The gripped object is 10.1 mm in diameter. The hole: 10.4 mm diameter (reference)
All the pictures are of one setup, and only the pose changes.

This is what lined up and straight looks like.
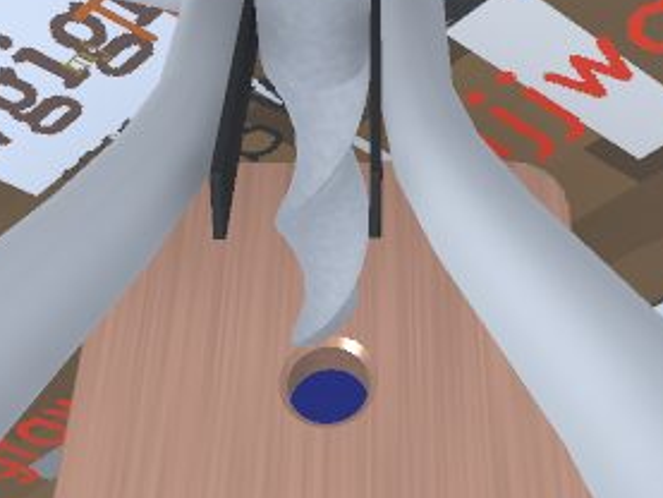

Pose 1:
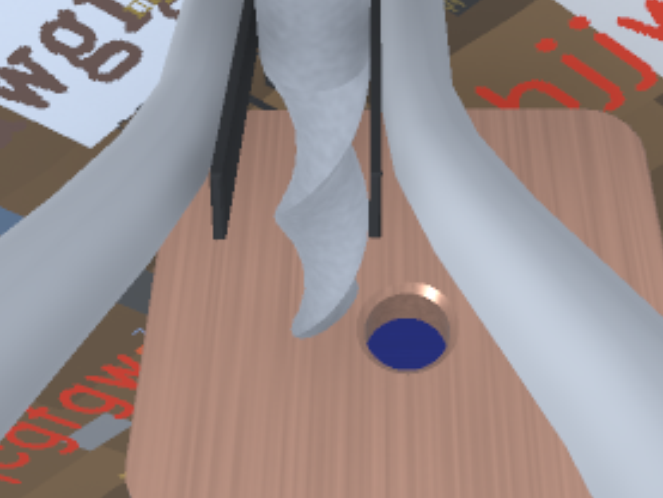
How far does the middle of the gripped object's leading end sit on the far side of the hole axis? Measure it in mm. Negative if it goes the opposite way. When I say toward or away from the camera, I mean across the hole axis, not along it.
0.0
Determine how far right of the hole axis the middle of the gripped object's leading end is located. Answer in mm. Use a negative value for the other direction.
-9.8
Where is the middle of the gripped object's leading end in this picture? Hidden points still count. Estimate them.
[325, 307]
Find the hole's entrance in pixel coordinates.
[407, 326]

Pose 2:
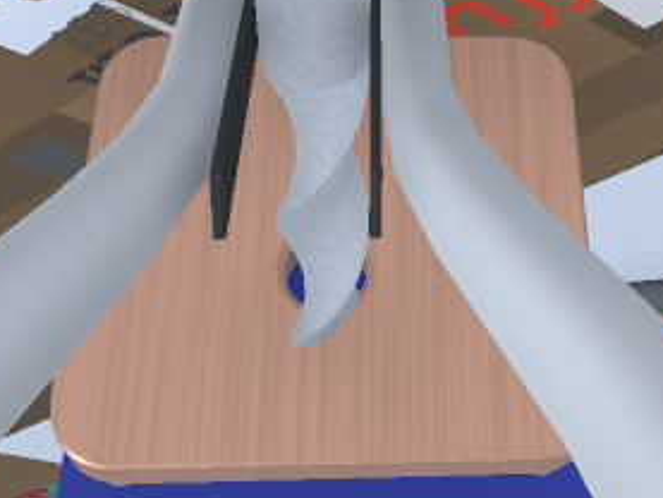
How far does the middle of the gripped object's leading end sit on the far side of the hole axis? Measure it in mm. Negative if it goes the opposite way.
-8.4
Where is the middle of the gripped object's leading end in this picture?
[325, 316]
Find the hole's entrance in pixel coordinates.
[325, 266]

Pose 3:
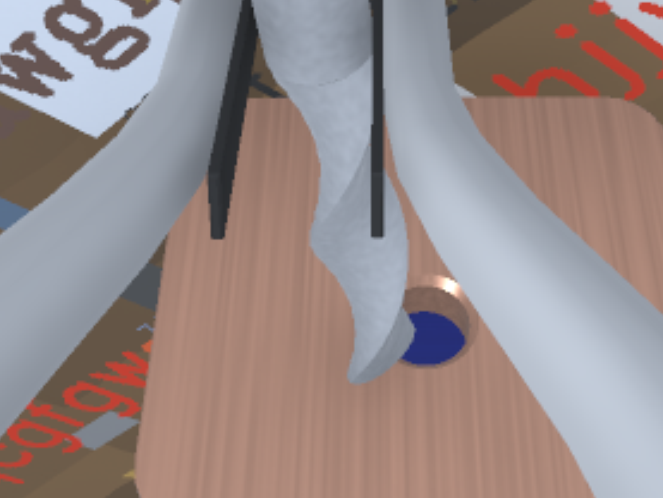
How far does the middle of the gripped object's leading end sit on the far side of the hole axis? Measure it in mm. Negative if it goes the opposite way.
-4.6
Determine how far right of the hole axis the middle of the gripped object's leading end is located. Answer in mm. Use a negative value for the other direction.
-5.0
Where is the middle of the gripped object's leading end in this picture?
[381, 352]
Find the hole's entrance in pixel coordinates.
[425, 320]

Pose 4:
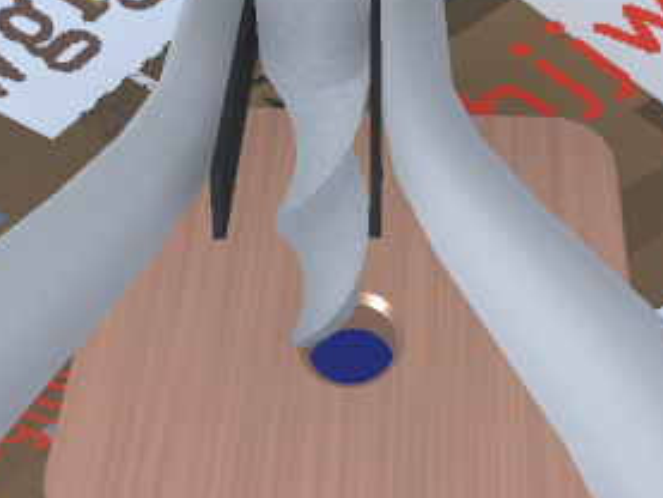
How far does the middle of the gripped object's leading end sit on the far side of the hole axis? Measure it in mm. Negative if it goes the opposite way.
+2.9
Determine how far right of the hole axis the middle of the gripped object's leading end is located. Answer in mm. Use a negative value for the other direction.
-2.9
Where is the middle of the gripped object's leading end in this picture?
[325, 316]
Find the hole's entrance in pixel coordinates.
[351, 338]

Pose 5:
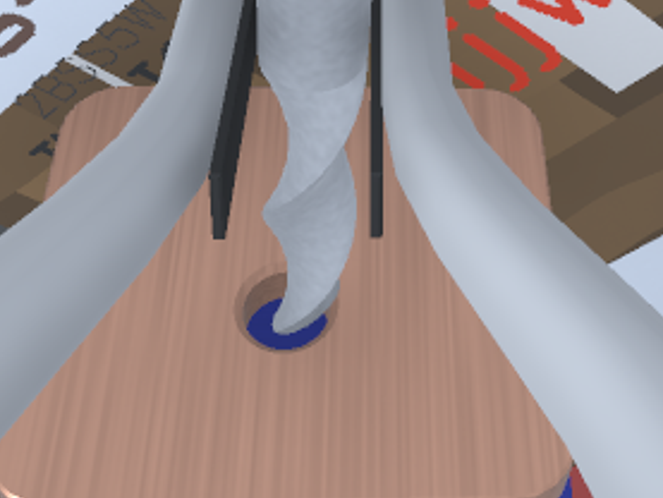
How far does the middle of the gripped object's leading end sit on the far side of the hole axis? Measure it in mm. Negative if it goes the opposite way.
-1.2
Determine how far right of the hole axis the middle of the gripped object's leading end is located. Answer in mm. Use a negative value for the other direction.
+2.4
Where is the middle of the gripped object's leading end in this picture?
[306, 304]
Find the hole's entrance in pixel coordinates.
[286, 305]

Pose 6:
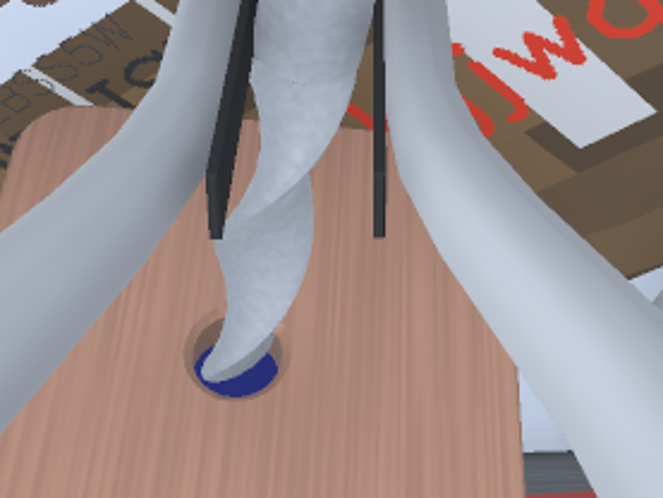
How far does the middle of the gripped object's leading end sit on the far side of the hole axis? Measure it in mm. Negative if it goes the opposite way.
-2.9
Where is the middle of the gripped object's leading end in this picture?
[238, 353]
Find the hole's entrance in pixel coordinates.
[237, 350]

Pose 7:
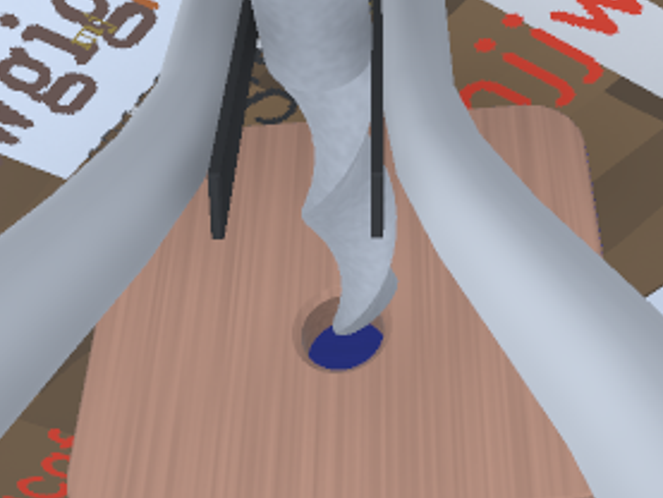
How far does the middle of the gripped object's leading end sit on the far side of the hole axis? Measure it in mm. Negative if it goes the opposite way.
-2.9
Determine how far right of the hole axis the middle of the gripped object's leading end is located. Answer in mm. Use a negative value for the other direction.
+3.4
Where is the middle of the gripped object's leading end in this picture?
[365, 303]
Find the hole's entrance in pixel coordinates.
[341, 327]
